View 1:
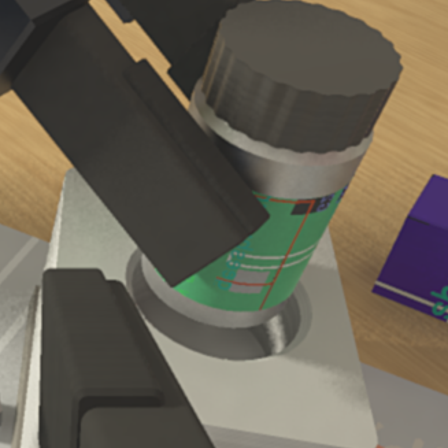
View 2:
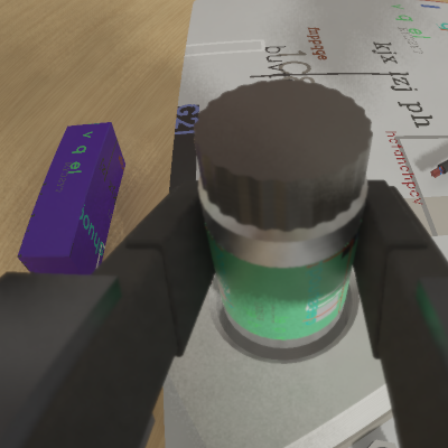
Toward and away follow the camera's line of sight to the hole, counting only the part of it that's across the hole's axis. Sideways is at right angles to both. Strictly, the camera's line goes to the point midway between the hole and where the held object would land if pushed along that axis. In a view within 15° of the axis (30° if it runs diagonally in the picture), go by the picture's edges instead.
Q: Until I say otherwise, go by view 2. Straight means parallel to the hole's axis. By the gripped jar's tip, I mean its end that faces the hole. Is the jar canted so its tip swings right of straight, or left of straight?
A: Left

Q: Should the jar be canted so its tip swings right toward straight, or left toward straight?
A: Right

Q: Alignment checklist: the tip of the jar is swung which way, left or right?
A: left

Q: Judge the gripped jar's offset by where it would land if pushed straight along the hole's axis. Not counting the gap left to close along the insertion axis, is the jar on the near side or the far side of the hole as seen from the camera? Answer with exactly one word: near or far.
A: near

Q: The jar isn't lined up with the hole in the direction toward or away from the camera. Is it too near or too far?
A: Too near

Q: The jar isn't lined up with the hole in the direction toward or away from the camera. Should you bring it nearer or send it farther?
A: Farther
